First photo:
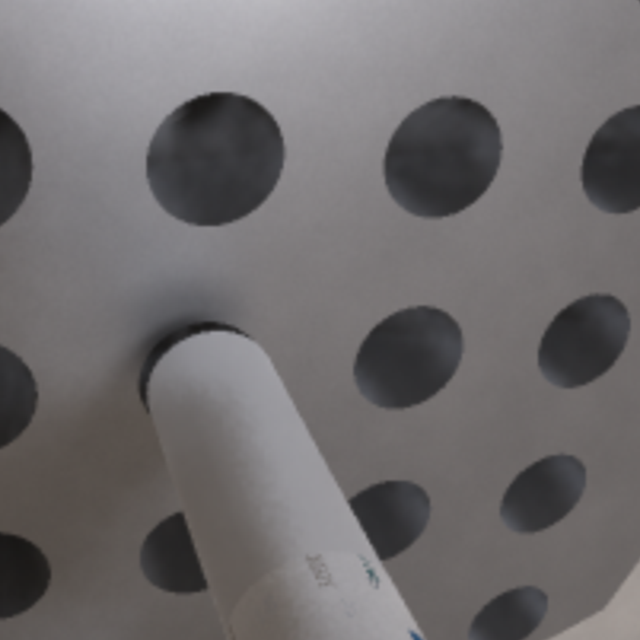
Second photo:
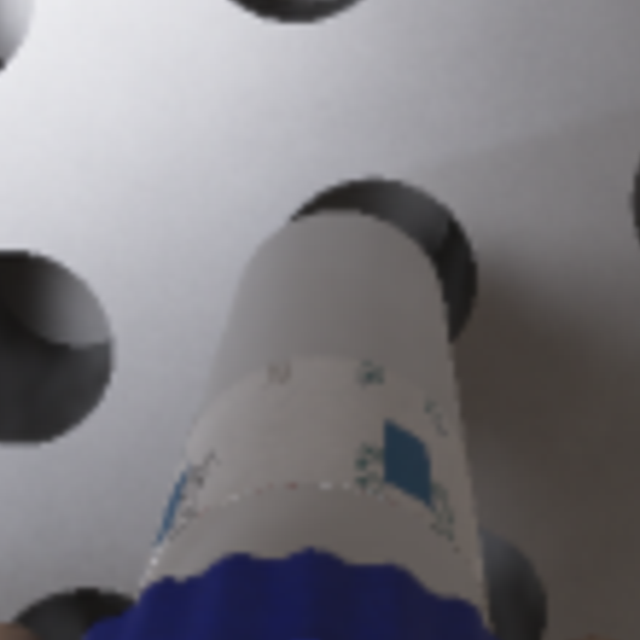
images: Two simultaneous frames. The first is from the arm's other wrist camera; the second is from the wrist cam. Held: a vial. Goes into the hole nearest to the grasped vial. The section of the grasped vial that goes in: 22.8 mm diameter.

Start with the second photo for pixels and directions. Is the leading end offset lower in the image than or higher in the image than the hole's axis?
Lower
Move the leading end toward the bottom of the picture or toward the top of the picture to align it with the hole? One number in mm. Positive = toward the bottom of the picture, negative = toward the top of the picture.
-1.7
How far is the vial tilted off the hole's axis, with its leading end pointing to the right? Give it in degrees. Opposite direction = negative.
+1
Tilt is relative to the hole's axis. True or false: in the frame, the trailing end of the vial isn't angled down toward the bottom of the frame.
False
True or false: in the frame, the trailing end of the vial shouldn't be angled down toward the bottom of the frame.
True
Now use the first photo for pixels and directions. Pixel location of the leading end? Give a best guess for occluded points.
(210, 386)
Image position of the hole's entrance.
(201, 378)
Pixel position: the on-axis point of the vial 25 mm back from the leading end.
(245, 469)
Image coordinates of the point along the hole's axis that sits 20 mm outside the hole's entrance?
(230, 441)
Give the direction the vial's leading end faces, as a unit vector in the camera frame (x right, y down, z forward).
[-0.40, -0.47, 0.79]
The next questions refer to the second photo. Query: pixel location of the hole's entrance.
(372, 280)
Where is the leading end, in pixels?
(339, 310)
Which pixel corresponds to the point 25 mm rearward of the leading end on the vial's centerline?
(333, 374)
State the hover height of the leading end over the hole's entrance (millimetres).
8.9
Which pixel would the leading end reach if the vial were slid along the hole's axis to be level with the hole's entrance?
(339, 294)
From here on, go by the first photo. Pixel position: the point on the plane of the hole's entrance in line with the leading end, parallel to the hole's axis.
(198, 360)
